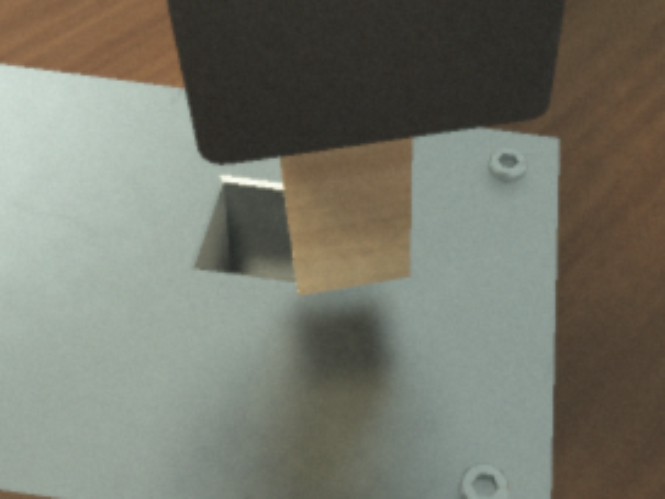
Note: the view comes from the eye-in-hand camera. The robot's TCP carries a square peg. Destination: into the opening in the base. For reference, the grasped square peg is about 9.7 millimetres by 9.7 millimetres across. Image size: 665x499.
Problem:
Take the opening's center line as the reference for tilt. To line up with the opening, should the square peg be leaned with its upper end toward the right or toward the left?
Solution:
Its upper end should be leaned toward the right.
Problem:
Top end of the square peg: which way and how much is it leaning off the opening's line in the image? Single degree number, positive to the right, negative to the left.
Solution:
-3.2°
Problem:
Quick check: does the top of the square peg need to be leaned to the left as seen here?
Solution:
No.
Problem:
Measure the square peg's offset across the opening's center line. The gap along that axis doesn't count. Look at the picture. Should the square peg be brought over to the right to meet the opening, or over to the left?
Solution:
left
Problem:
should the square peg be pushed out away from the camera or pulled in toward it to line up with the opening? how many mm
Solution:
pushed out away from the camera, 8 mm
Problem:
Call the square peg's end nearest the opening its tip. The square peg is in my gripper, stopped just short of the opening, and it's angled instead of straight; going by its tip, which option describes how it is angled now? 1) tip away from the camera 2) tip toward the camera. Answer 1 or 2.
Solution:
1
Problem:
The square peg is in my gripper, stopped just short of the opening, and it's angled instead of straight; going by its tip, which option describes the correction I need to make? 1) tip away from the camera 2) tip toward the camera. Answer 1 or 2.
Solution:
2
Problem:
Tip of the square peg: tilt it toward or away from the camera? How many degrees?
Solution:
Toward, 2.8°
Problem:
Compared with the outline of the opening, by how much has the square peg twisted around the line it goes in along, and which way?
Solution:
Anticlockwise, 18.6°.
